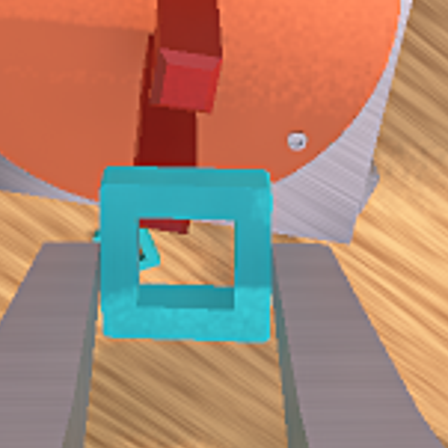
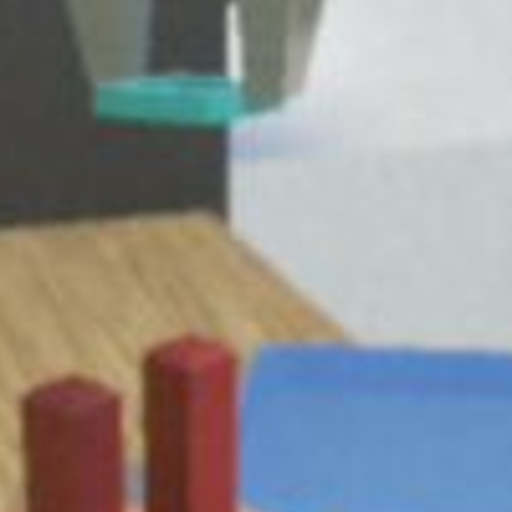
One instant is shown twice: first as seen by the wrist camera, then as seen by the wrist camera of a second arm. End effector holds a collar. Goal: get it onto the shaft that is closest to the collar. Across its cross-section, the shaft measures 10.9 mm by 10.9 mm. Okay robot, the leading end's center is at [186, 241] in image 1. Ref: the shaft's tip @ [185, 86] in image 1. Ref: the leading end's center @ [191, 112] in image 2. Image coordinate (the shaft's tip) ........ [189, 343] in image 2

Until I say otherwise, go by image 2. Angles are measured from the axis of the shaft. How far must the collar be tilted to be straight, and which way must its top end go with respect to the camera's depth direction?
4.8 degrees, top end toward the camera

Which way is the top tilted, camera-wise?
Away from the camera.

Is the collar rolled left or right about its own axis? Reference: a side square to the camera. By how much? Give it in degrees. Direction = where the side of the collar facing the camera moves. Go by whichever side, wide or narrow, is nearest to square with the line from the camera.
34.6° left

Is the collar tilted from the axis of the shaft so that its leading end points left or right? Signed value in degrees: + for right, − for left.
-1.2

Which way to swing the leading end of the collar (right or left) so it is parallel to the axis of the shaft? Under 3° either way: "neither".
neither

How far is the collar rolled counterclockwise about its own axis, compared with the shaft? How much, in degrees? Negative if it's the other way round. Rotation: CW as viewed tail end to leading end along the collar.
9.8

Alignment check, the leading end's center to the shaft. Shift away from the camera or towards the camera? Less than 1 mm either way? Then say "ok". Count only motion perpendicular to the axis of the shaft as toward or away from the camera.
ok

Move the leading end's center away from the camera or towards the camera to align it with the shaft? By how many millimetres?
0.4 mm towards

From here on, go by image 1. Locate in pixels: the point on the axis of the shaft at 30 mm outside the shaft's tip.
[185, 211]

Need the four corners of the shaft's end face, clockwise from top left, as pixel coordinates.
[167, 63], [211, 70], [204, 110], [160, 103]

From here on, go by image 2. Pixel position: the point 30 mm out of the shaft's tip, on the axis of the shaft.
[188, 154]

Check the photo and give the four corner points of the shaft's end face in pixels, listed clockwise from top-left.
[155, 343], [189, 331], [223, 343], [189, 355]

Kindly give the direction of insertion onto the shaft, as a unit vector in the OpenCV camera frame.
[0.03, 0.92, 0.39]

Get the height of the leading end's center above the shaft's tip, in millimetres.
36.2

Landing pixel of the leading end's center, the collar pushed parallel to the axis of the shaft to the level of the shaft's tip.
[192, 342]

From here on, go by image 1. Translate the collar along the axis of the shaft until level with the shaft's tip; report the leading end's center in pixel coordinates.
[186, 84]

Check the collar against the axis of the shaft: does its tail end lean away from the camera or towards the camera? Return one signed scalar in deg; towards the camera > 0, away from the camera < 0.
4.6
